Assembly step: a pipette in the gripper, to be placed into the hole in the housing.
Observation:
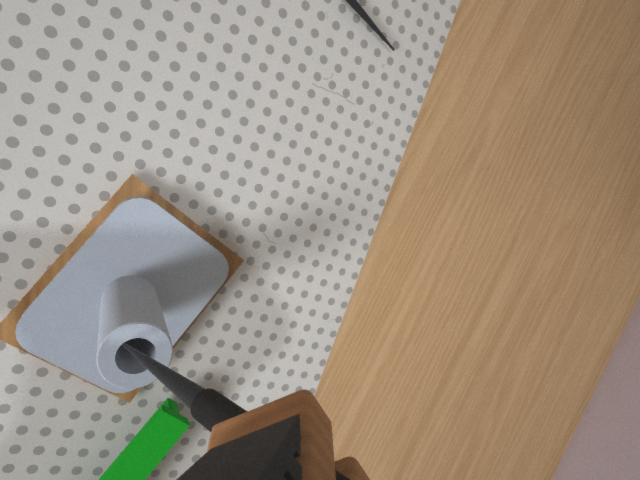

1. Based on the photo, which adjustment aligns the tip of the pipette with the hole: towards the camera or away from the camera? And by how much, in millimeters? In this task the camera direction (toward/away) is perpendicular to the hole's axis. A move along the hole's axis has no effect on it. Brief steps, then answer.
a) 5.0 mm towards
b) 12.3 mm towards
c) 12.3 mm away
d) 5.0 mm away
Tip at [123, 344], hole at [136, 356]
Gap along the axis ≈ 1.7 mm
Pushed straight in, it lands at [123, 342]
Its miss has a component of 16.0 px towards the camera
Scale that way ≈ 3.21 px/mm
Offset = 16.0 / 3.21 = 5.0 mm
Answer: d
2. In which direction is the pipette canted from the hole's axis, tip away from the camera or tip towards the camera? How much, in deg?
5° away
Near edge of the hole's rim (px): [134, 338]
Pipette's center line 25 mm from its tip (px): [159, 370]
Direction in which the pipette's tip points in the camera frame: [-0.68, -0.07, 0.73]
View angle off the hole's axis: 25°
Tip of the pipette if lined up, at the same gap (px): [136, 358]
